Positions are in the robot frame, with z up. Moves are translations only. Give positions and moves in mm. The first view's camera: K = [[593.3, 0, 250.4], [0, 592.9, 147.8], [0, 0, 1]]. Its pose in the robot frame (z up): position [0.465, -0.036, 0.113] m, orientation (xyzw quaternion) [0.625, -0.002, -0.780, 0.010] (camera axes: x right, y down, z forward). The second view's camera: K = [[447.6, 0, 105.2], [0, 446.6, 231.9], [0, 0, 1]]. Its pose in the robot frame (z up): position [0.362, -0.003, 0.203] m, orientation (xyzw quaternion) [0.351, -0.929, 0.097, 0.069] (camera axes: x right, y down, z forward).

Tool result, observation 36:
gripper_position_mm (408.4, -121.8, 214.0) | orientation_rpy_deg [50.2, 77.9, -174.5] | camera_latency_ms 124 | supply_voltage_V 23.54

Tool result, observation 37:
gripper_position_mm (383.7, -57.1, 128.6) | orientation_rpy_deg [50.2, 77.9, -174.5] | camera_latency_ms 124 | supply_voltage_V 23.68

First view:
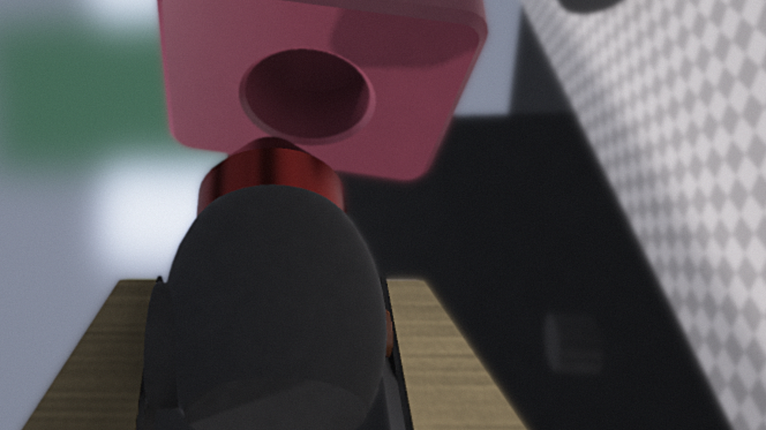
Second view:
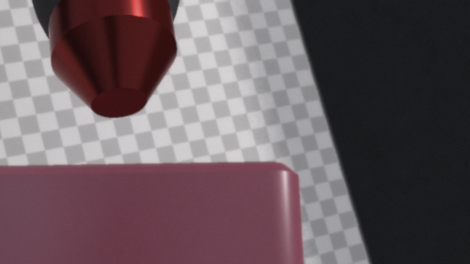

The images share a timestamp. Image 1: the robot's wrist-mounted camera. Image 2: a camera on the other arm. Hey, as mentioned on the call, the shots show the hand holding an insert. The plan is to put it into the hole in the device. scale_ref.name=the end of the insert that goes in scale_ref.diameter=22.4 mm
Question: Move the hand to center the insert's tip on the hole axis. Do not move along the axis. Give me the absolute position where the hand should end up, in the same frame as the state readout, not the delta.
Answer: (381.6, -59.1, 124.6)
